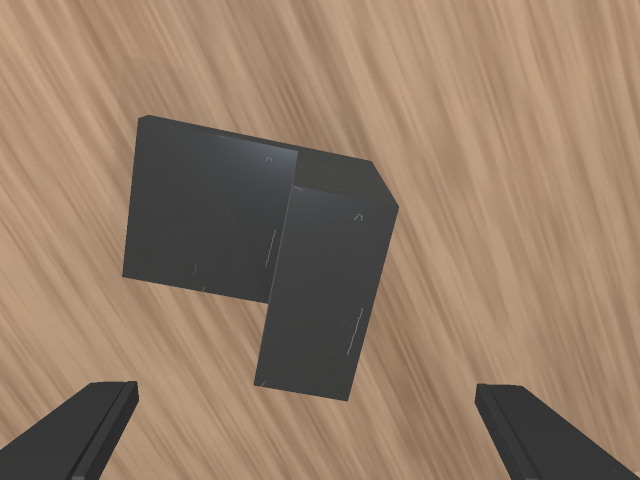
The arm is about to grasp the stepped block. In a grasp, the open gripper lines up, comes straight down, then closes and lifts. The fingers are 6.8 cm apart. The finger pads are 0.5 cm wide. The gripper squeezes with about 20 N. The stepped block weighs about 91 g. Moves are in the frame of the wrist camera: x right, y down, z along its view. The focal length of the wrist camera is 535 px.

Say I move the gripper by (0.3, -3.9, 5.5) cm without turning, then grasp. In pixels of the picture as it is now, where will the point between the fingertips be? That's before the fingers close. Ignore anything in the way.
(321, 213)

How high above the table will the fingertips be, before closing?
1.6 cm

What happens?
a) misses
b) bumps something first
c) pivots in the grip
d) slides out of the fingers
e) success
e

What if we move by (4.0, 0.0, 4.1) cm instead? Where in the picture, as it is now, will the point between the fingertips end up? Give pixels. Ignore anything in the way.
(455, 349)

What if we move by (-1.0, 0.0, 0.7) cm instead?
(263, 382)

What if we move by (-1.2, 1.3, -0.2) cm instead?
(249, 459)

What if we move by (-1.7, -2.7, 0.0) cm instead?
(225, 257)
